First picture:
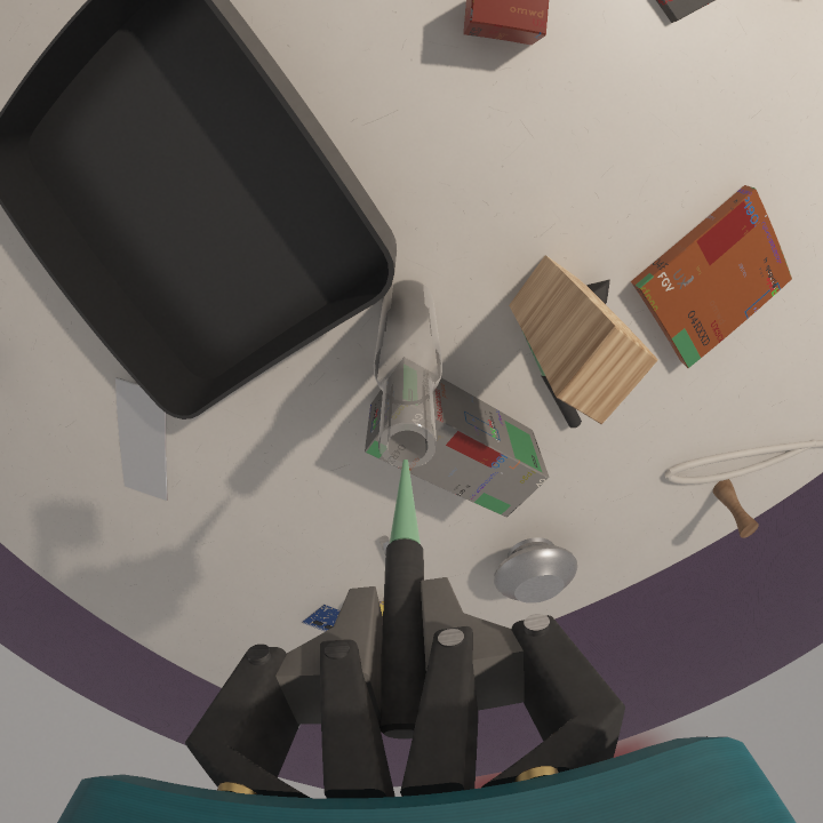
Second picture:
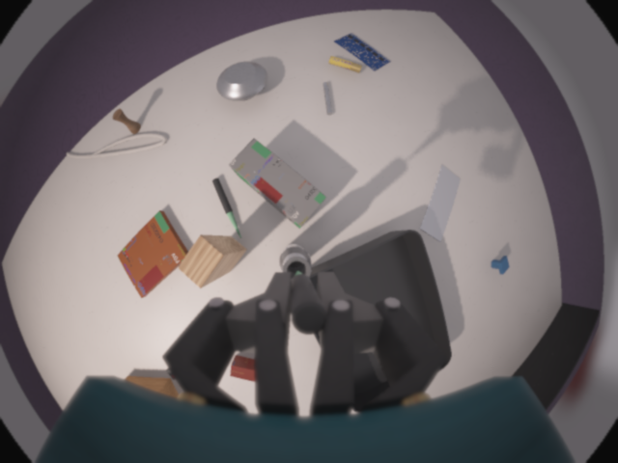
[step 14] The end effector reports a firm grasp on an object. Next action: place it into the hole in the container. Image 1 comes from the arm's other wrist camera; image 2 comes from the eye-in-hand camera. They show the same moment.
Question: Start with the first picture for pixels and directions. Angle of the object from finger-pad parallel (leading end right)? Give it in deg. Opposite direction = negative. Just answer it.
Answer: 4

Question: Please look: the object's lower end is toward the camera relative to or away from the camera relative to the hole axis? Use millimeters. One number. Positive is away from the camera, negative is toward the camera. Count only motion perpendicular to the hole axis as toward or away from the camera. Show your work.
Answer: Leading end at (405, 461), hole at (407, 446)
Gap along the axis ≈ 6.9 mm
Pushed straight in, it lands at (405, 447)
Its miss has a component of 0.4 px away from the camera
Scale that way ≈ 2.47 px/mm
Offset = 0.4 / 2.47 = 0.2 mm
Final answer: 0.2

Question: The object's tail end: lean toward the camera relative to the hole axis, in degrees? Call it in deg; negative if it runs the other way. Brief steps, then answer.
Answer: Leading end at (405, 461)
50 mm back along its center line: (404, 603)
If it were straight, that would be at (404, 603)
The difference has a component of 0.0 px toward the camera
At about 2.26 px/mm, that's 0.0 / 2.26 = 0.0 mm
Its tail end leans asin(0.0 / 50) = 0° that way
Final answer: 0
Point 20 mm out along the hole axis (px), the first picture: (407, 491)
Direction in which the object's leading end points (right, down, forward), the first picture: [0.00, -0.56, 0.83]
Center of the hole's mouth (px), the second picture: (296, 270)
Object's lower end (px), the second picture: (298, 272)
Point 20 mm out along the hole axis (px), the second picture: (297, 276)
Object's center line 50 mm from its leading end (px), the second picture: (302, 291)
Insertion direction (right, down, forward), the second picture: [-0.08, 0.03, 1.00]
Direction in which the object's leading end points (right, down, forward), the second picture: [-0.08, 0.03, 1.00]
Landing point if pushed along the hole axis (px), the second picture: (297, 270)
